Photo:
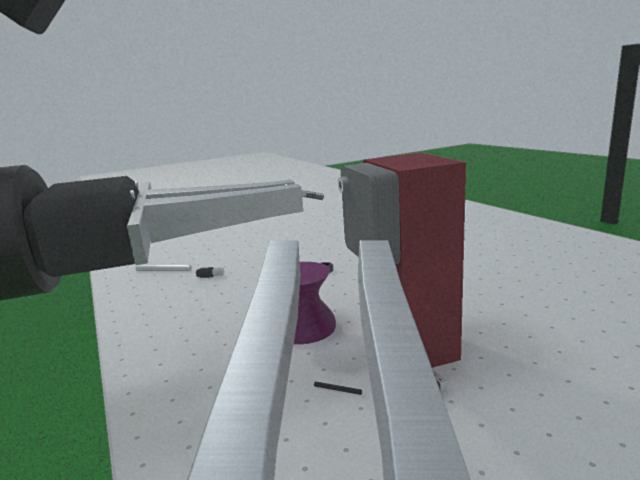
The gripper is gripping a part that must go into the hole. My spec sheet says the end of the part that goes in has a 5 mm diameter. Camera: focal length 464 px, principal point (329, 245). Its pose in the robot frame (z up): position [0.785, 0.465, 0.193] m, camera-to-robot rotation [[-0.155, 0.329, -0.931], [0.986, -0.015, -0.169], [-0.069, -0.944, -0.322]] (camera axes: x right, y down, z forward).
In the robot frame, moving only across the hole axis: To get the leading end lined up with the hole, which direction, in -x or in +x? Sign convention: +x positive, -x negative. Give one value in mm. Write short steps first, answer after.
Move down in the image ≈ -6.4 mm, along [0.20, 0.10, -0.98]
Move away from the camera ≈ 1.3 mm, along [-0.87, -0.44, -0.22]
x: -6.4 × 0.2 + 1.3 × -0.87 = -2.4 mm
Answer: -2.4
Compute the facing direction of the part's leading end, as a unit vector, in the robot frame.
[-0.54, 0.78, -0.31]
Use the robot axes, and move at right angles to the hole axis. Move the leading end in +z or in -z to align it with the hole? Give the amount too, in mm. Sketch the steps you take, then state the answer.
Move down in the image ≈ -6.4 mm, along [0.20, 0.10, -0.98]
Move away from the camera ≈ 1.3 mm, along [-0.87, -0.44, -0.22]
z: -6.4 × -0.98 + 1.3 × -0.22 = 6.0 mm
Answer: +z, 6.0 mm
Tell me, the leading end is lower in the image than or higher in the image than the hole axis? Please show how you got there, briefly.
Leading end at (322, 196), hole at (340, 185)
Gap along the axis ≈ 14.3 mm
Pushed straight in, it lands at (342, 194)
Its miss has a component of 9.1 px down in the image
Scale that way ≈ 1.43 px/mm
Offset = 9.1 / 1.43 = 6.4 mm
Answer: Lower
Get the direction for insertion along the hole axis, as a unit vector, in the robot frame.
[-0.45, 0.89, 0.00]
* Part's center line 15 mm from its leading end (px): (303, 193)
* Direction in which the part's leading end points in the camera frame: [0.87, 0.10, 0.47]
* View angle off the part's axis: 63 degrees
